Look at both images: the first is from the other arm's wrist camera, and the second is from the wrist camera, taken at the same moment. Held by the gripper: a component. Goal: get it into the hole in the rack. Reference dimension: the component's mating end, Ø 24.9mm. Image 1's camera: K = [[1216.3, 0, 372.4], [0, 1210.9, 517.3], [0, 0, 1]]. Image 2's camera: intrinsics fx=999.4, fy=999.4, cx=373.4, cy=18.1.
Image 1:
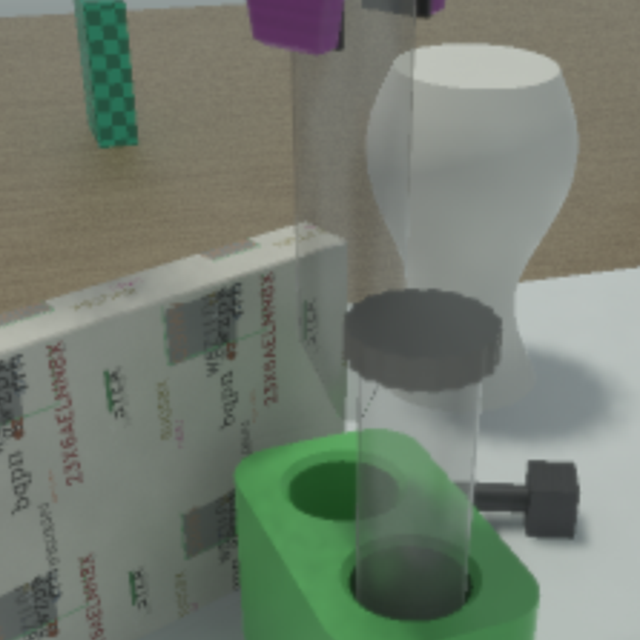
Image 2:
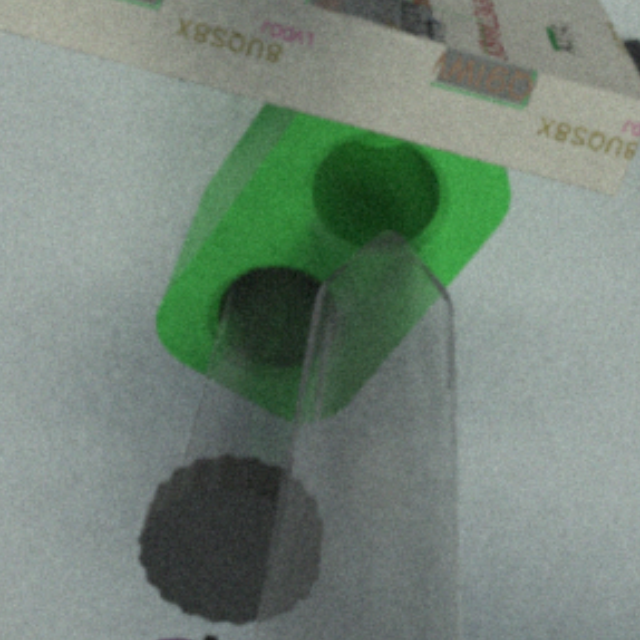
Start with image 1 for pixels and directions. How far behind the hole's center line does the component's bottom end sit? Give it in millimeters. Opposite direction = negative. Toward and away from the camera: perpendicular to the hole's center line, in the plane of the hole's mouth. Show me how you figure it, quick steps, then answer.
Image 1: tip at [350, 414], hole at [343, 484]
Image 2: tip at [389, 244], hole at [375, 198]
Let g be the gap along the axis, d the offset away from image 1's camera, and s the offset to the right in image 1
s ≈ 1.6 mm
In image 1 it looks 16.8 mm out along the axis: 0.83 g + 0.56 d = 16.8
In image 2 it looks 8.7 mm out along the axis: 0.51 g - 0.52 d + 0.69 s = 8.7
Solving: g = 18.1 mm, d = 3.2 mm
Final answer: 3.2
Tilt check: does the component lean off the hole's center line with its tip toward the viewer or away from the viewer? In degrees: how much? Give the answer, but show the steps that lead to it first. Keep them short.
Tip at [350, 414]
50 mm back along its center line: [351, 219]
If it were straight, that would be at [352, 217]
The difference has a component of 1.9 px toward the viewer
At about 1.72 px/mm, that's 1.9 / 1.72 = 1.1 mm
Its tail end leans asin(1.1 / 50) = 1° that way, so its tip points away from the viewer
Final answer: 1° away
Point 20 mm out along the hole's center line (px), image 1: [344, 414]
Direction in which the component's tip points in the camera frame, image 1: [-0.01, 0.80, 0.60]
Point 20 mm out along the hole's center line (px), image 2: [371, 250]
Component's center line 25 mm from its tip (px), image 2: [383, 324]
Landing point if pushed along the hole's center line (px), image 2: [391, 197]
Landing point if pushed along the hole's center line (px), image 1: [350, 477]
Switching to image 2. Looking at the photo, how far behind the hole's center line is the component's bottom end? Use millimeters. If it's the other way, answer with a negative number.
-0.6
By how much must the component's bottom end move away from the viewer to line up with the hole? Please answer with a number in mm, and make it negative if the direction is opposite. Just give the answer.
0.6
